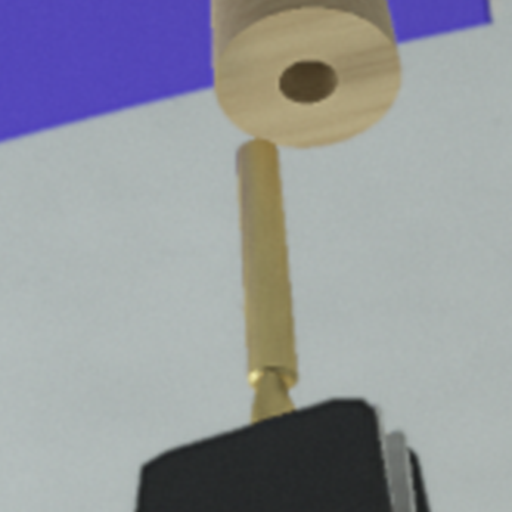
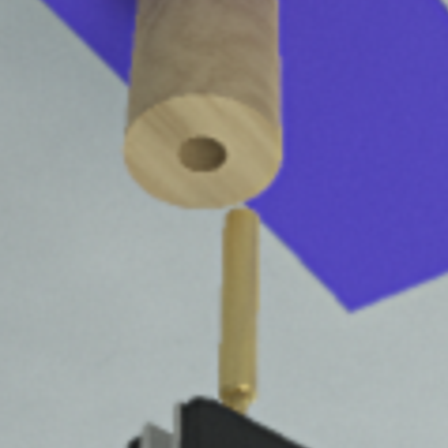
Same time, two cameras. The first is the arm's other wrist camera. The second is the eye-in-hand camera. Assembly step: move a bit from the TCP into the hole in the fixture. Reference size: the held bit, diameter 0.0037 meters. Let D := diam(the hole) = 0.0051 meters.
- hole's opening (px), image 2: (202, 154)
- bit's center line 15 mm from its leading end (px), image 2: (239, 329)

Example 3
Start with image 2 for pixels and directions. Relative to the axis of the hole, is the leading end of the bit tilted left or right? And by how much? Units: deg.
1 degree right

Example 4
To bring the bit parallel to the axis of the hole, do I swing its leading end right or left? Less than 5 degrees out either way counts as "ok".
ok
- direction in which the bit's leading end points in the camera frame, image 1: [-0.01, -0.81, 0.59]
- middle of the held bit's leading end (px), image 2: (241, 217)
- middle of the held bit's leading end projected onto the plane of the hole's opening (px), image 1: (253, 106)
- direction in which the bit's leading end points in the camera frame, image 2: [0.02, -0.84, 0.54]

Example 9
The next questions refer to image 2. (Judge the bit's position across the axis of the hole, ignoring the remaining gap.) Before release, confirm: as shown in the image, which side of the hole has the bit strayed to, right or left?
Right

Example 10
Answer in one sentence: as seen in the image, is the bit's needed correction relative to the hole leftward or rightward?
Its needed correction is leftward.
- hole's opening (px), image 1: (308, 82)
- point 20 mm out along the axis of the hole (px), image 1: (330, 263)

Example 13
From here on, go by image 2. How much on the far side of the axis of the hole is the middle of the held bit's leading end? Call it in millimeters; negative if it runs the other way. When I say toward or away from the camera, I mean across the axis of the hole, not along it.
3.5

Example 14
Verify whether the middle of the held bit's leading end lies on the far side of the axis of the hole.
yes
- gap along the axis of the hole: 5.6 mm
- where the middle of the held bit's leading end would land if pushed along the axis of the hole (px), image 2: (241, 179)
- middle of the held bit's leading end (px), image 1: (257, 151)
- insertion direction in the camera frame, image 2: [0.01, -0.84, 0.54]
